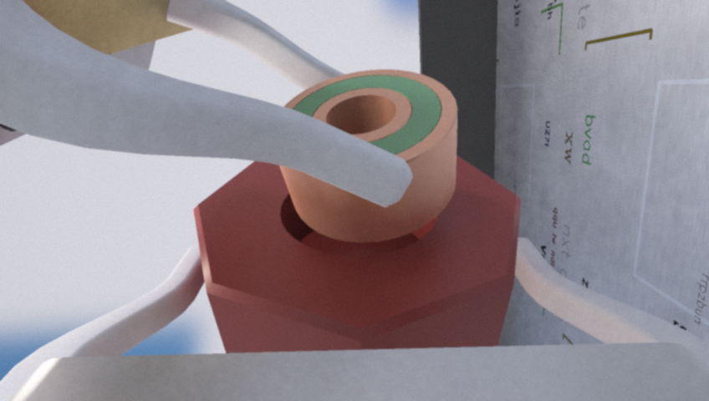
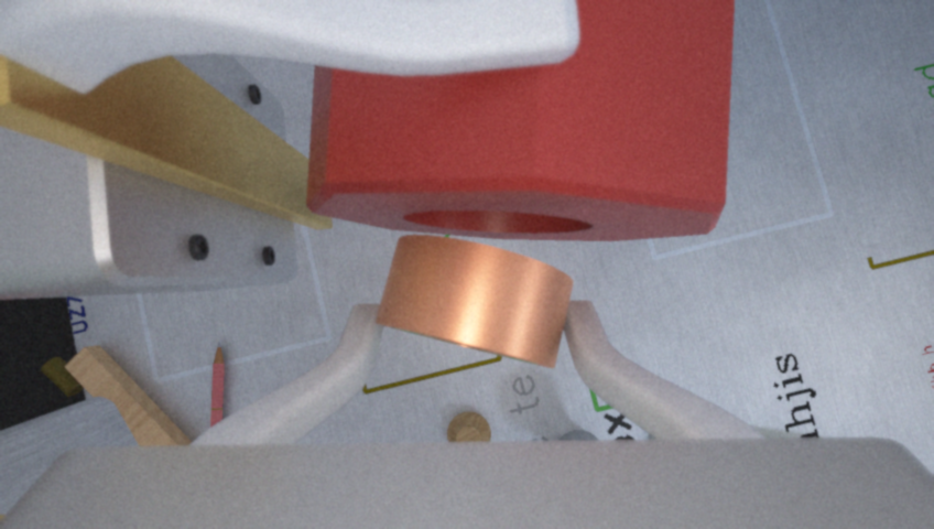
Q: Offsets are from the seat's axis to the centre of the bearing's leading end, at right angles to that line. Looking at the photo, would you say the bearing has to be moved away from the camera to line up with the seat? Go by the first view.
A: Yes
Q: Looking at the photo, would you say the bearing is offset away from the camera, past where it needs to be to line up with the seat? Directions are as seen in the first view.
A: No
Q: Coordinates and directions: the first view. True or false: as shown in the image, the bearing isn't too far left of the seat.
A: True
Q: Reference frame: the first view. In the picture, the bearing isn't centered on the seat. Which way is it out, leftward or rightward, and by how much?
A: Rightward, 3.5 mm
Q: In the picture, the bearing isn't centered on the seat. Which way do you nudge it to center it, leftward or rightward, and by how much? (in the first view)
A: Leftward, 3.5 mm
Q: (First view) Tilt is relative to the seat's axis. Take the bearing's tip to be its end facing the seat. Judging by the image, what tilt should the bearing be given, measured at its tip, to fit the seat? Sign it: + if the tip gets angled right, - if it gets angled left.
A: -7°
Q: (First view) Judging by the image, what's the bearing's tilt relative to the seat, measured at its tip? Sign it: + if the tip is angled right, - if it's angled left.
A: 7°
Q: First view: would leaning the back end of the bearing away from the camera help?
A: yes
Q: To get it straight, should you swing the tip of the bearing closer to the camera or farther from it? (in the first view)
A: closer
